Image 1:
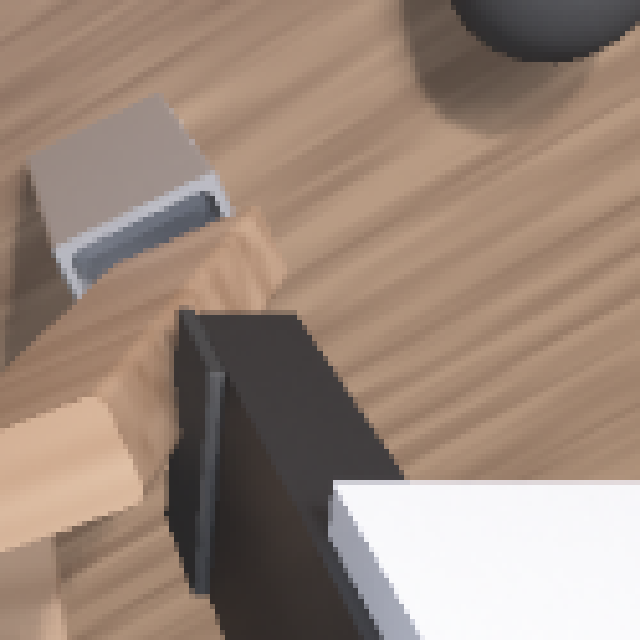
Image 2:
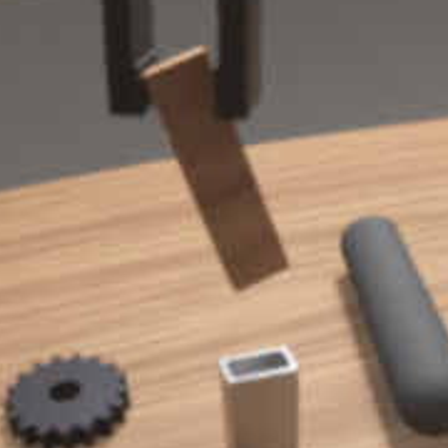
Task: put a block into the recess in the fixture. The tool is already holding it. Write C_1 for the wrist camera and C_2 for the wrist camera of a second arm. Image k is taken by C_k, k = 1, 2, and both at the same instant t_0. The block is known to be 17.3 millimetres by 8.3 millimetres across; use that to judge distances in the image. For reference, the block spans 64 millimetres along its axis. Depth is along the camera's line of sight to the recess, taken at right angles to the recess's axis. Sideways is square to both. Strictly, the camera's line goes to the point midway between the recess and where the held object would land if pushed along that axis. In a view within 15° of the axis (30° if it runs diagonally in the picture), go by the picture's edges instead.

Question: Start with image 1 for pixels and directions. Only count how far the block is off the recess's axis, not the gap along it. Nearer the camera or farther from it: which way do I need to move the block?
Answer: Farther from it.
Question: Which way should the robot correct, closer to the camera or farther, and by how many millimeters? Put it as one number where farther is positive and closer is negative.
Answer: +5.1 mm
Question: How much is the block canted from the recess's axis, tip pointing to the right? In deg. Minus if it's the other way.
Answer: 17
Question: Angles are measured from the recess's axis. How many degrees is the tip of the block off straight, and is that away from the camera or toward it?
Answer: 13°, away from the camera
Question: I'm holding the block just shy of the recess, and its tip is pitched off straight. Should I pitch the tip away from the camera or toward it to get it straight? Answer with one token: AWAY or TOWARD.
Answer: TOWARD
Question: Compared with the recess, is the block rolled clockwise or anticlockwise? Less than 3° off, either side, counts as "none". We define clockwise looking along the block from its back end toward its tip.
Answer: none
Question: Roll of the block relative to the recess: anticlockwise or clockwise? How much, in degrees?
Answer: Anticlockwise, 1°
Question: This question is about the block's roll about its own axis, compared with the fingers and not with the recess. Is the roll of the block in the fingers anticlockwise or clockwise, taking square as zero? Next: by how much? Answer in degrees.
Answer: Anticlockwise, 28°
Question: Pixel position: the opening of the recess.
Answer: (153, 255)
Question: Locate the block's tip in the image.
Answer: (196, 272)
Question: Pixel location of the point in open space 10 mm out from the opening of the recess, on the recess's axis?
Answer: (166, 281)
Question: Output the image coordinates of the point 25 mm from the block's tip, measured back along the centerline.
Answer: (142, 337)
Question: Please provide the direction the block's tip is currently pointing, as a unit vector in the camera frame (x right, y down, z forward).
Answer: [0.35, -0.30, 0.89]
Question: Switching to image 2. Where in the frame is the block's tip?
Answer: (260, 275)
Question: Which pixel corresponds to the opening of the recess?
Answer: (258, 363)
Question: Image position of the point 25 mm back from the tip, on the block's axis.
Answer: (227, 196)
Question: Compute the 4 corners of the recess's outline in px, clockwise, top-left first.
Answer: (223, 360), (283, 349), (292, 366), (231, 379)
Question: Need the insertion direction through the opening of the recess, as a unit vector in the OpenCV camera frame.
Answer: [-0.06, 0.83, 0.55]
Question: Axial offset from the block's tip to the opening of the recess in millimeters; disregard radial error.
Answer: 26.3 mm
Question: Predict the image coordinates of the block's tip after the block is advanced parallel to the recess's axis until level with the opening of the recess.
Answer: (263, 352)
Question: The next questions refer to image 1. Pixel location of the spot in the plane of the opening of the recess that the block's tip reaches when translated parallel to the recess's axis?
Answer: (159, 205)
